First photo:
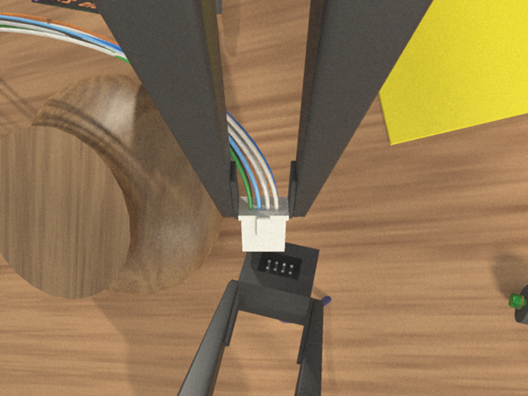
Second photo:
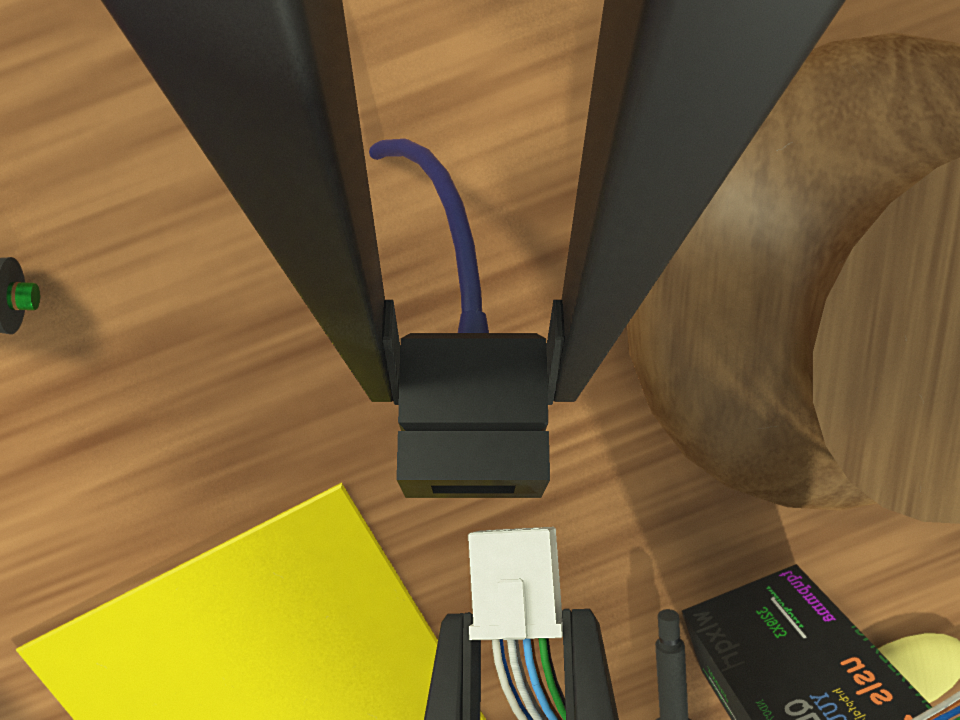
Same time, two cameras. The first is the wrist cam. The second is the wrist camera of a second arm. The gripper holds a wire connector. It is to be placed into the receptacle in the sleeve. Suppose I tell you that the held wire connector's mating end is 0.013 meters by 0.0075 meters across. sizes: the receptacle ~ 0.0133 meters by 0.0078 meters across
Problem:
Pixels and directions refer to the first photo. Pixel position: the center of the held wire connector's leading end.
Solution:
[263, 242]
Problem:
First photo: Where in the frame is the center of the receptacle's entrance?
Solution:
[279, 264]
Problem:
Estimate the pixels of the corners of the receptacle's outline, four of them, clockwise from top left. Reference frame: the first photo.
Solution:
[262, 250], [302, 259], [297, 280], [256, 270]
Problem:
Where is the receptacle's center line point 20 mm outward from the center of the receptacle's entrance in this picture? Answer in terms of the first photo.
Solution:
[283, 230]
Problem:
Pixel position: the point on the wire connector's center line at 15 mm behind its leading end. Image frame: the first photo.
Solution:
[263, 209]
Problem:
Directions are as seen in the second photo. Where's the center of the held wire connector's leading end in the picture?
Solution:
[512, 529]
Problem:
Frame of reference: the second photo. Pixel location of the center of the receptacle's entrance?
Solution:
[473, 489]
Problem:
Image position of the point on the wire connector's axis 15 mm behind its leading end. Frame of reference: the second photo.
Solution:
[519, 625]
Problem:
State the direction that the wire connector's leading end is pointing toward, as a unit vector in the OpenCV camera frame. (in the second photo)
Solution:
[-0.06, -0.99, 0.16]
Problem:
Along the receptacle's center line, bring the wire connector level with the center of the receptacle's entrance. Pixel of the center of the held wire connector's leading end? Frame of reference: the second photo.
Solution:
[512, 492]
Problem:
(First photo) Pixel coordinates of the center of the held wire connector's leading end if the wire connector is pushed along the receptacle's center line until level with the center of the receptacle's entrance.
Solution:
[262, 252]
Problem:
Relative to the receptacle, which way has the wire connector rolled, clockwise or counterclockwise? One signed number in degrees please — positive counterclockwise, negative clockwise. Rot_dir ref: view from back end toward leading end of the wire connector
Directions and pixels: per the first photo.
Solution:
14
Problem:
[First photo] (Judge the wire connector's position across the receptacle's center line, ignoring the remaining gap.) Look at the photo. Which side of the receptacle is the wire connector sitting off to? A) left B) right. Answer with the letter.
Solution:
A
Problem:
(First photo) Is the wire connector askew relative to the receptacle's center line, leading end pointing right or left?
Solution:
right
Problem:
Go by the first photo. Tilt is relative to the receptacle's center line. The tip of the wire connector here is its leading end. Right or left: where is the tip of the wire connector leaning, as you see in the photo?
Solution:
right
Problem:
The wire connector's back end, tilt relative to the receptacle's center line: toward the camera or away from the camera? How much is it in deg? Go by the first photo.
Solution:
away, 9°
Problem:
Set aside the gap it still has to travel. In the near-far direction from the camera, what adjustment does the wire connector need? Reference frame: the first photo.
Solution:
Move it nearer the camera.
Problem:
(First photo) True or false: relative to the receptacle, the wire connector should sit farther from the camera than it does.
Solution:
False
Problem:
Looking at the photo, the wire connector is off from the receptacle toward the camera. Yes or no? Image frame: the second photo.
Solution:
No
